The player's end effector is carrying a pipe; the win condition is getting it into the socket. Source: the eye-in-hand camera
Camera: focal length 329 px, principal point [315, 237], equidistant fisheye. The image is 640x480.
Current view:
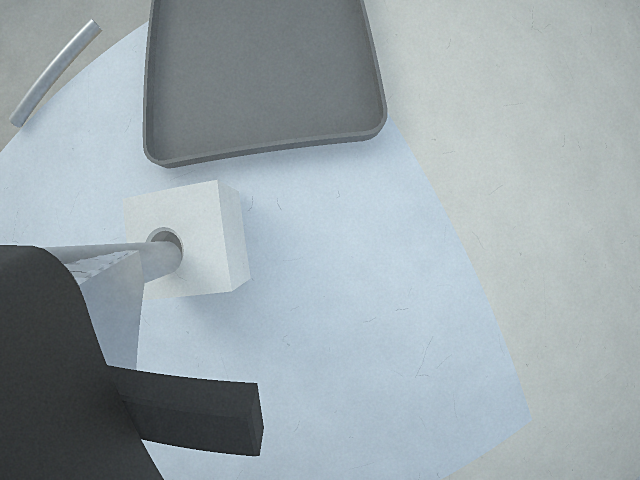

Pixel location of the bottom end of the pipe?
[166, 257]

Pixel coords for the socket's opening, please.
[163, 249]

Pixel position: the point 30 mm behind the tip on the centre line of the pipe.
[144, 262]

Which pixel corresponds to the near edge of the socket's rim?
[180, 247]

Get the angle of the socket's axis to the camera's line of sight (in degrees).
26.6 degrees

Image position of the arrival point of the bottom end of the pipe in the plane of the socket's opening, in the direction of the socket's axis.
[169, 257]

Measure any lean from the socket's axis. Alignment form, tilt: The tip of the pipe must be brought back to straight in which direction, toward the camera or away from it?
The tip must be brought back 8.6° toward the camera.

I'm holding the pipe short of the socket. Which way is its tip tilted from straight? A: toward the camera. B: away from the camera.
B

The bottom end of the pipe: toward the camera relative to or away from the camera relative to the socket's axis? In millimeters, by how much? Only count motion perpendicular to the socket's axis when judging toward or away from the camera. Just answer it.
Toward, 2.6 mm
